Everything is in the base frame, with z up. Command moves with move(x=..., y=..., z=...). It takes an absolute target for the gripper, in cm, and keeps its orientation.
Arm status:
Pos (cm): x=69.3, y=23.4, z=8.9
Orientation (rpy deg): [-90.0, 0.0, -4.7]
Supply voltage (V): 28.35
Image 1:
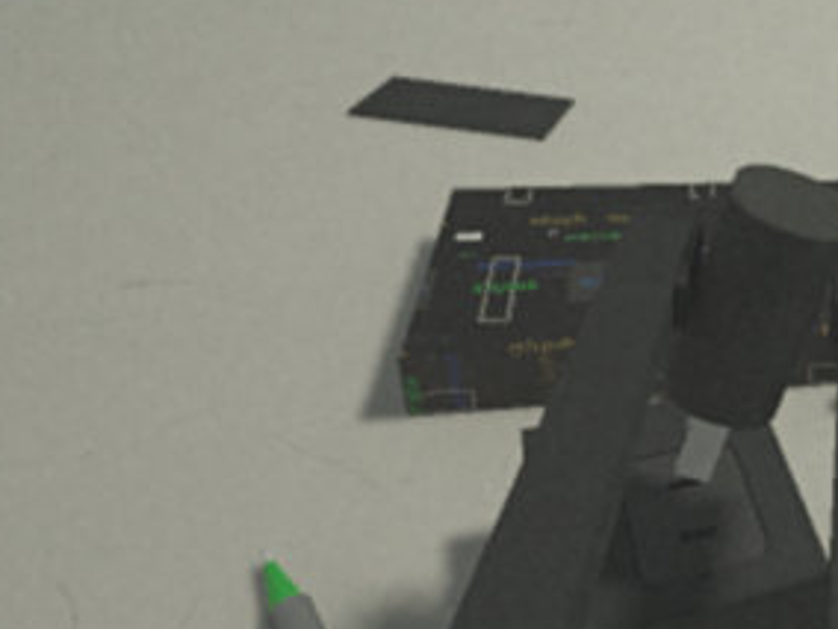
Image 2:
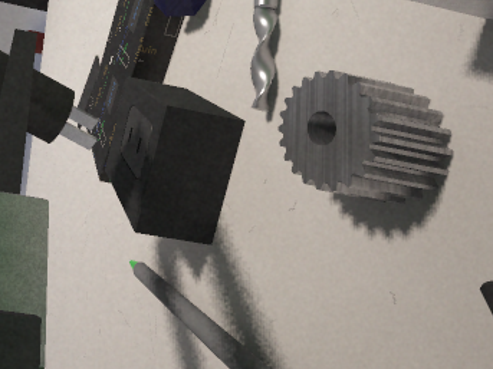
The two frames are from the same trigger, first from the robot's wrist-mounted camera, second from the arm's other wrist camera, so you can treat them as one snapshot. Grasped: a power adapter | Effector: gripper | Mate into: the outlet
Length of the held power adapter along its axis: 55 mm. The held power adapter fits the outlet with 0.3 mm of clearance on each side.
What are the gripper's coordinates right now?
x=69.3, y=23.4, z=8.9
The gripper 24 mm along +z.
move(x=69.3, y=23.4, z=11.3)
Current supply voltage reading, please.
28.35 V
